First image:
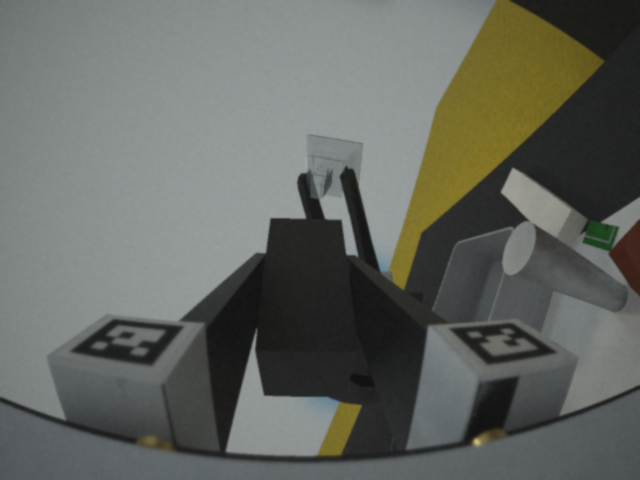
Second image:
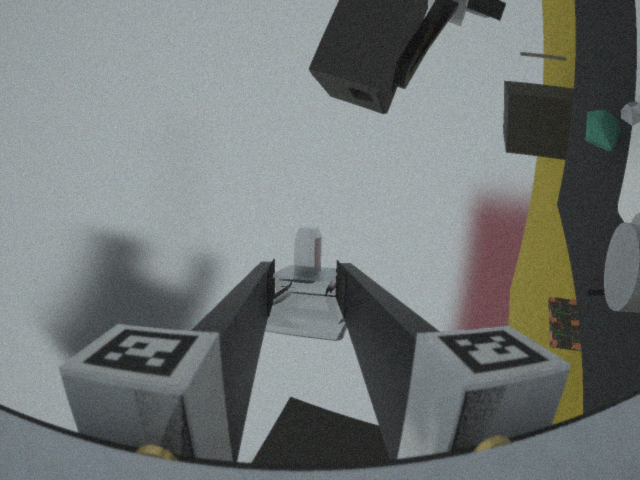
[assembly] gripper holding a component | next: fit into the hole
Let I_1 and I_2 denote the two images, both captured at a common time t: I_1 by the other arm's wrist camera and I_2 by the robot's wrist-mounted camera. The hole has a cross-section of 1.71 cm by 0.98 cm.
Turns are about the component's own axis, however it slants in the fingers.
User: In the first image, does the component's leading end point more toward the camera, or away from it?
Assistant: Toward

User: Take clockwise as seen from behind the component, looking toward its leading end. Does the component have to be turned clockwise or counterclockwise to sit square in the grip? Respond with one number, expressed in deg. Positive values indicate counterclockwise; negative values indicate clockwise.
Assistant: -17

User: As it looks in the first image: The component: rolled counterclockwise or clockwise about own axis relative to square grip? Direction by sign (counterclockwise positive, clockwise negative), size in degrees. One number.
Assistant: -17

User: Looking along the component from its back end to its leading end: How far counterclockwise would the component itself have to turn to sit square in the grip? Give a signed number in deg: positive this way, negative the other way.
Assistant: -17
